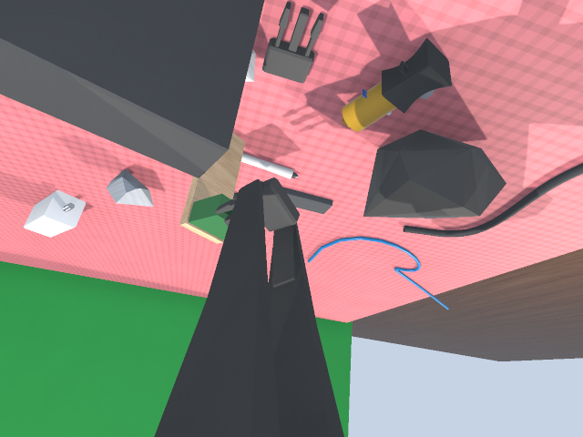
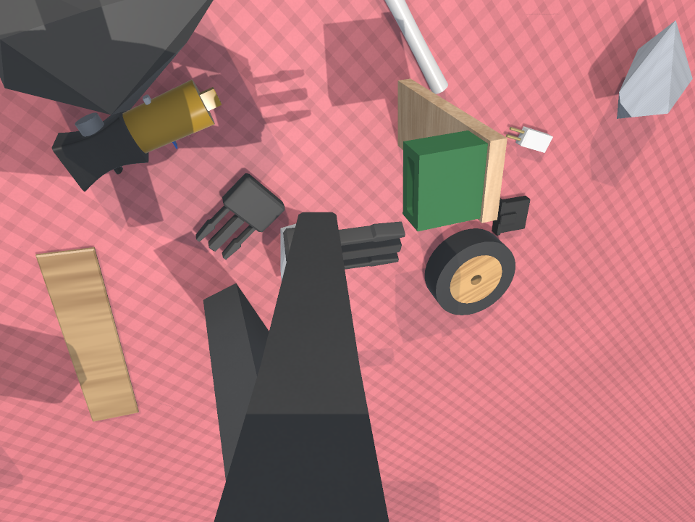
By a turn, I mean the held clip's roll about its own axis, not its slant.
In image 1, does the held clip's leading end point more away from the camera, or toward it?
Away
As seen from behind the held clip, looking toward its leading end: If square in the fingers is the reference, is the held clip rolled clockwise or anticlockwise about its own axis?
Clockwise
